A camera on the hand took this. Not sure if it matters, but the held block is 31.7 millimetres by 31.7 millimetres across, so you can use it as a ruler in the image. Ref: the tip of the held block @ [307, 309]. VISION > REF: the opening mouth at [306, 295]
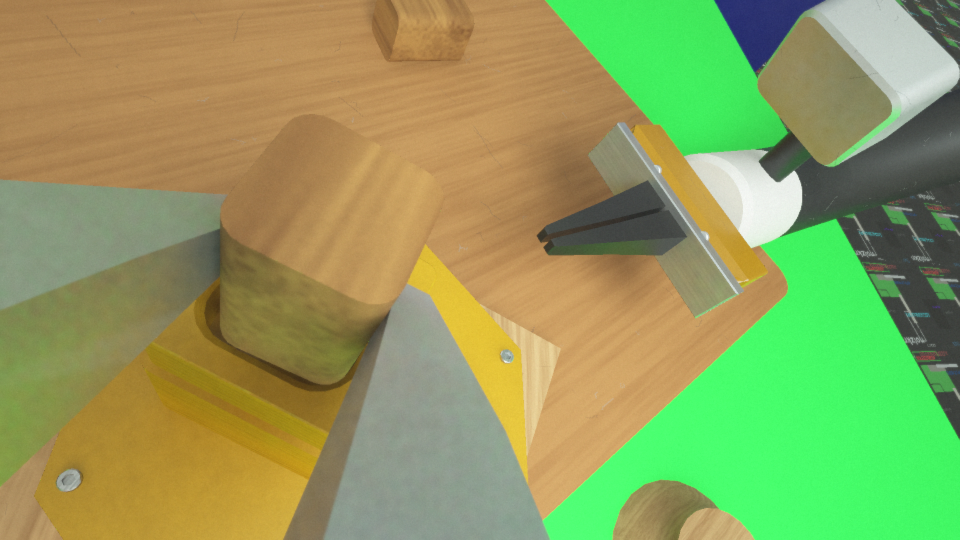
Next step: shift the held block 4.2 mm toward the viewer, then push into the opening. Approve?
Not yet. That move goes the wrong way. Swing the held block's back end 3° to the left, pivoting on its tip. Roll it 4° clockwise, as seen from its back end. Move the held block 4.2 mm away from the viewer. Then push it straight in.
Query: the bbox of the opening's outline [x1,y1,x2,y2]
[184, 207, 405, 397]
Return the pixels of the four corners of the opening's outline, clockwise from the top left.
[281, 207], [405, 276], [334, 397], [184, 319]
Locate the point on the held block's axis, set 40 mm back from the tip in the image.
[336, 226]
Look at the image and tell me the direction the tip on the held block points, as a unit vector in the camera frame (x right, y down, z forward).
[-0.40, 0.46, 0.80]
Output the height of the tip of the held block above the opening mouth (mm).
1.1 mm
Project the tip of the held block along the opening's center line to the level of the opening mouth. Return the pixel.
[307, 310]
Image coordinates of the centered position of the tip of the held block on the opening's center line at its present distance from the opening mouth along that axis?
[306, 293]
